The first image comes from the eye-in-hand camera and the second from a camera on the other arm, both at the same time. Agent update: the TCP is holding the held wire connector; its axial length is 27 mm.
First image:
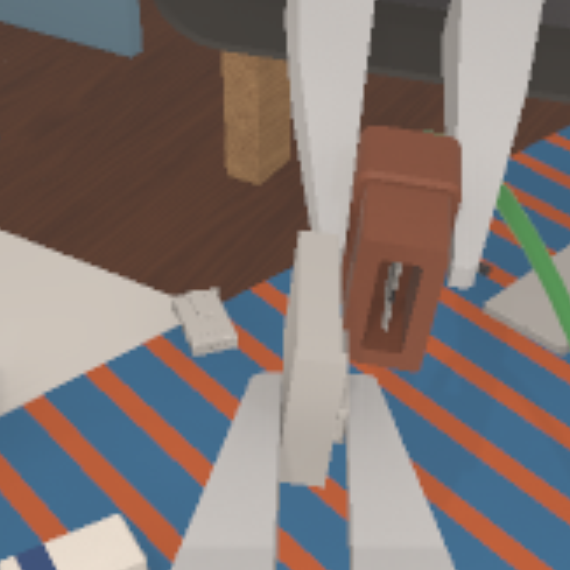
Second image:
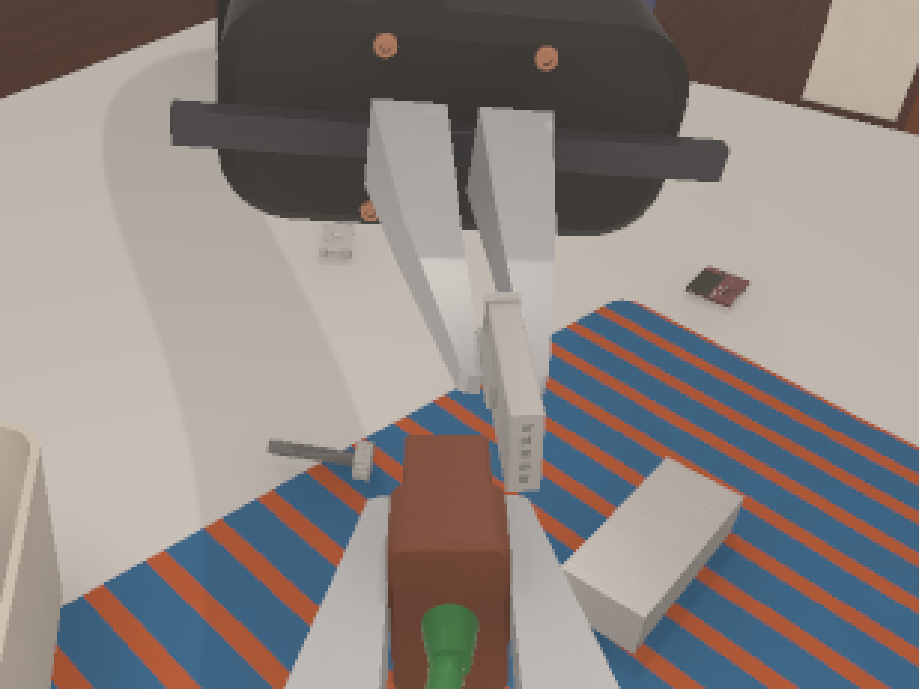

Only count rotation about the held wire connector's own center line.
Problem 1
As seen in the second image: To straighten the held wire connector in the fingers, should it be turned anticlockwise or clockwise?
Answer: clockwise
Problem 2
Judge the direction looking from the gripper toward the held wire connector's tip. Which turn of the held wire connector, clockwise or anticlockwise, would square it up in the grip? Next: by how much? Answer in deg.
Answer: 7.7° anticlockwise
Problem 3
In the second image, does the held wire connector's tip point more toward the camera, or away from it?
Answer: toward
